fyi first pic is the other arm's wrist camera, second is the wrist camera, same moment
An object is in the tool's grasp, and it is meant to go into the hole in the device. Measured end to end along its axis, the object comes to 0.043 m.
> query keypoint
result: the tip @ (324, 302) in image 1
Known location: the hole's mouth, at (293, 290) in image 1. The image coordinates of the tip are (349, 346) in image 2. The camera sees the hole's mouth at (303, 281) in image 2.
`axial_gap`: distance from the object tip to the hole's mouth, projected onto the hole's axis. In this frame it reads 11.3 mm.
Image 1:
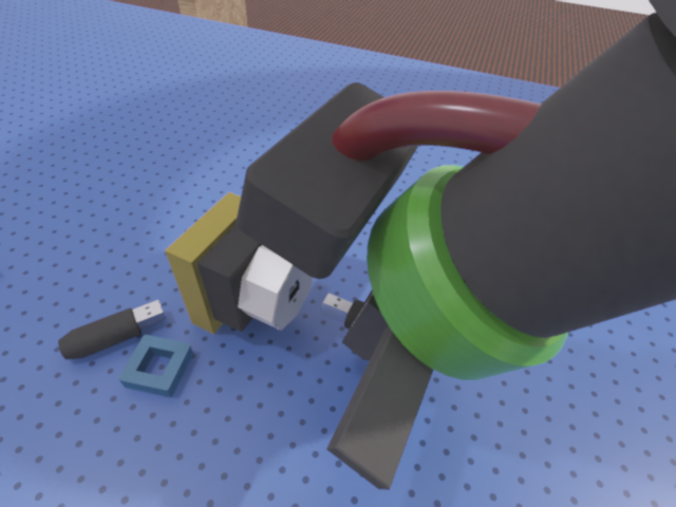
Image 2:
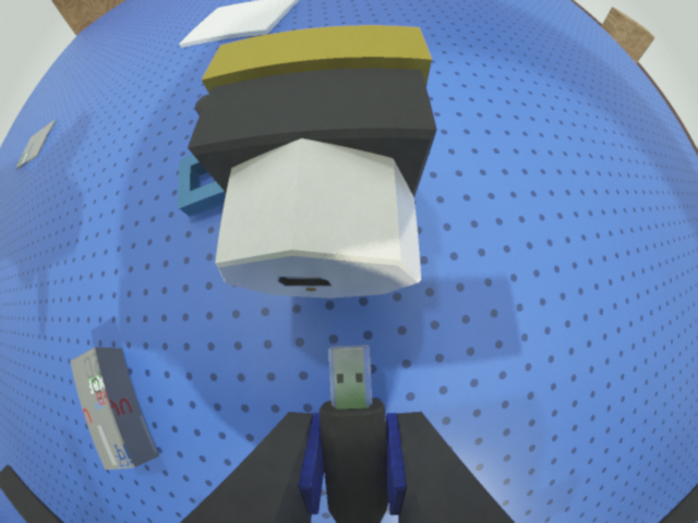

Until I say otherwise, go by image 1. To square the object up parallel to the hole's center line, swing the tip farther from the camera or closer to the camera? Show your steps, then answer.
If it were straight, the object would be seen about 75° from end-on
It's seen about 78° from end-on
Its tail end leans 78 - 75 = 3° farther from the camera, so its tip points closer to the camera
=> Farther

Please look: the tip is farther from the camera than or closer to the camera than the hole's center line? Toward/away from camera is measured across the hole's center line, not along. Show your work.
Image 1: tip at (324, 302), hole at (293, 290)
Image 2: tip at (349, 346), hole at (303, 281)
Let g be the gap along the axis, d the offset away from image 1's camera, and s the offset downward in image 1
s ≈ -0.5 mm
In image 1 it looks 14.7 mm out along the axis: 0.94 g + 0.33 d = 14.7
In image 2 it looks 9.1 mm across the axis (right is positive): 0.71 d - 0.7 s = 9.1
Solving: g = 11.3 mm, d = 12.3 mm
=> Farther

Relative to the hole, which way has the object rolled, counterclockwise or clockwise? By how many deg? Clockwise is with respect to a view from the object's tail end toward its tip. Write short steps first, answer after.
Across its tip, its midline runs from (321, 309) to (328, 295)
Matched to the hole, that would run from (321, 309) to (328, 295)
So it's rolled about 0°
=> 0°
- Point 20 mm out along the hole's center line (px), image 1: (336, 308)
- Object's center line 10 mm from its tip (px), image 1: (345, 311)
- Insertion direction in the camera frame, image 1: [-0.90, -0.35, 0.27]
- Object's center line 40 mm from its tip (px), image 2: (358, 512)
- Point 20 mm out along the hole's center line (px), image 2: (302, 399)
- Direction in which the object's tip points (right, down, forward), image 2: [-0.05, -0.97, 0.25]
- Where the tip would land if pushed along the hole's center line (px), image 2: (348, 290)
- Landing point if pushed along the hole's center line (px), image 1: (302, 292)

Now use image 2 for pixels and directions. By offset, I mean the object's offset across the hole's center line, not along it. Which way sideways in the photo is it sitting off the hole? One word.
right

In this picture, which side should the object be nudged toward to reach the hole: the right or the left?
It should be nudged toward the left.

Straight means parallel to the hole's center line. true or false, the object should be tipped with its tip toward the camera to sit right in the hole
false

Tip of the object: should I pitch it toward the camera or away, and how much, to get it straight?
Away, 2°
